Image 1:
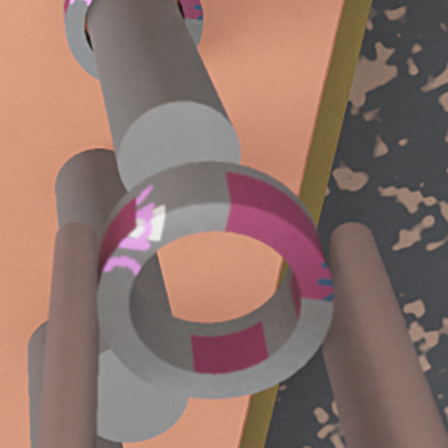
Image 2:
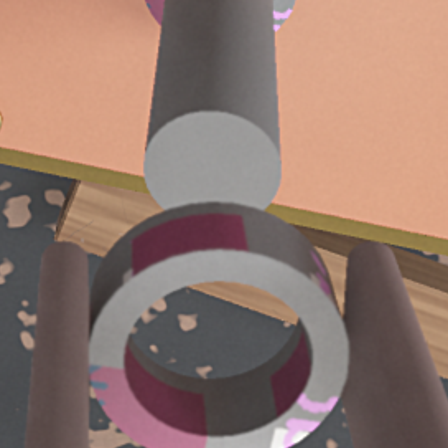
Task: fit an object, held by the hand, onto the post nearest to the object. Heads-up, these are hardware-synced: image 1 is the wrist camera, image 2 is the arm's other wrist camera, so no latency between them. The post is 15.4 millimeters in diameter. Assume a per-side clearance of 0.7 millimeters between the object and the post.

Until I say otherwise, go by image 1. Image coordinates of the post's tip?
[179, 158]
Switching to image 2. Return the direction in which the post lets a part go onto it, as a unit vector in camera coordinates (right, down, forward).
[0.12, -0.40, 0.91]
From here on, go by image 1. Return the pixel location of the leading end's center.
[208, 256]
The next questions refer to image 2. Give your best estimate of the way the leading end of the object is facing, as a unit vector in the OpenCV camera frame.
[0.03, -0.34, 0.94]
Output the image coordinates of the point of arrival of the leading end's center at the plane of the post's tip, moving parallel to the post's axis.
[215, 171]
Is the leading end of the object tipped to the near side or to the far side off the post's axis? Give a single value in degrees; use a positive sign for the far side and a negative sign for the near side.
3.7
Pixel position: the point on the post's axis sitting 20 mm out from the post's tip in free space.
[207, 290]
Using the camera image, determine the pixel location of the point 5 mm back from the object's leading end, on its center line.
[215, 340]
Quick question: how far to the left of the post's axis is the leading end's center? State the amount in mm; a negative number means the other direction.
-0.4
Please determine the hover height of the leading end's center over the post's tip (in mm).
22.1
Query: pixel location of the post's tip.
[212, 170]
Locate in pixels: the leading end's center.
[211, 305]
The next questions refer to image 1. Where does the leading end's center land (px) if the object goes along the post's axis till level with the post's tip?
[176, 158]
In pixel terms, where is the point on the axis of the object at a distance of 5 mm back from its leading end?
[212, 286]
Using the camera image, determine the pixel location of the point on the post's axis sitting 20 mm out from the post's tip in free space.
[208, 245]
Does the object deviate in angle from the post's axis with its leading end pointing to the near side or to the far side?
near side
